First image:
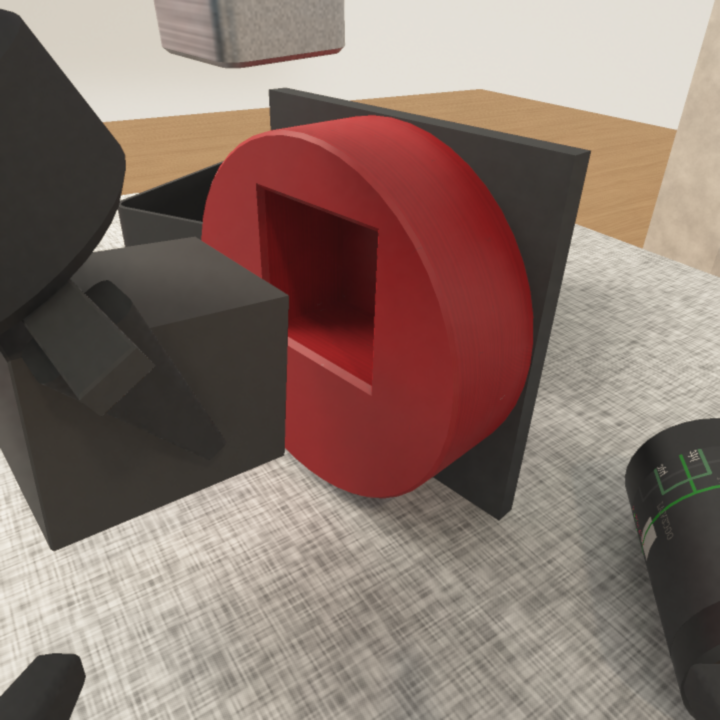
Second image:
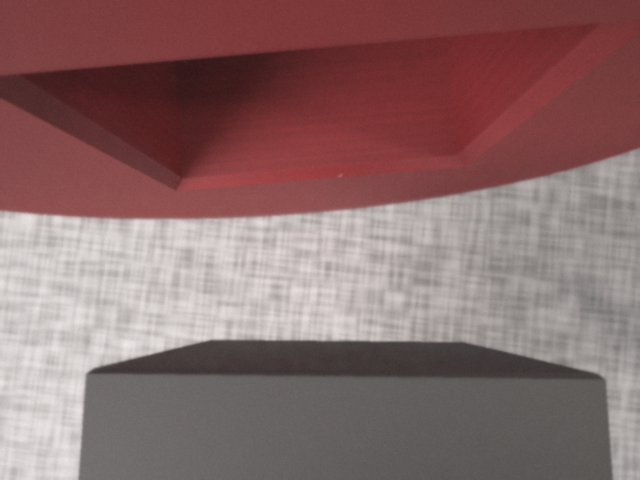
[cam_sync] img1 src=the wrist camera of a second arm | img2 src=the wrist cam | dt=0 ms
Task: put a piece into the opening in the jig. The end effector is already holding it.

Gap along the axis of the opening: 31.0 mm
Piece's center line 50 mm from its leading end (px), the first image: [74, 388]
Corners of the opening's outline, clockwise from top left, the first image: [259, 190], [373, 233], [367, 388], [268, 329]
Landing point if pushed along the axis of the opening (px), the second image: [322, 154]
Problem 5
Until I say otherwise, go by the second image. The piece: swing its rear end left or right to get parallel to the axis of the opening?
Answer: Right
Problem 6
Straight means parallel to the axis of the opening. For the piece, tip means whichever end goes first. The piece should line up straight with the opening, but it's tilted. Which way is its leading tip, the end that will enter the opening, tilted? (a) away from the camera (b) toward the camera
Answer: a
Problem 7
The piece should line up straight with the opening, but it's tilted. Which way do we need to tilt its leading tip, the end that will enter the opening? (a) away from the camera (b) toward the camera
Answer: b
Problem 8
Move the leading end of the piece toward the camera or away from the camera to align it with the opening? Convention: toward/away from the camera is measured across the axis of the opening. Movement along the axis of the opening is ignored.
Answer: Toward
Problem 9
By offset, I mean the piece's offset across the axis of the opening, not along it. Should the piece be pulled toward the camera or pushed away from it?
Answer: pulled
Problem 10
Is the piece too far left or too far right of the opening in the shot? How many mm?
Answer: Right, 0.8 mm
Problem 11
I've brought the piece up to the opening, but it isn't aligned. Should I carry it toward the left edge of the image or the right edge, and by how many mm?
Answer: The left edge, 0.8 mm
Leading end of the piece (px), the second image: [338, 350]
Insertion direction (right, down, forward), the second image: [-0.08, -0.99, 0.07]
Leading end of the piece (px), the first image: [240, 343]
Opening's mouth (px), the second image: [316, 140]
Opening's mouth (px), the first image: [313, 288]
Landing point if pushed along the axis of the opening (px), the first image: [315, 312]
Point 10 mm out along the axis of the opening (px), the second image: [322, 210]
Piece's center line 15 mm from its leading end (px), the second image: [338, 451]
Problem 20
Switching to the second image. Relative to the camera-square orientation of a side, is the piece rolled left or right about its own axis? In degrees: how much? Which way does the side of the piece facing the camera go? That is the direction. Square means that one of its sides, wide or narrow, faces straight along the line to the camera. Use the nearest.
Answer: Right, 1 deg
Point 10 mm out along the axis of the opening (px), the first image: [290, 297]
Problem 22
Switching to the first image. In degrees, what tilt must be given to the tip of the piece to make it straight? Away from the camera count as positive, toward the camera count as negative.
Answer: +2°
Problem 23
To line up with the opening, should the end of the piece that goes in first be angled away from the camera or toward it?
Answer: away
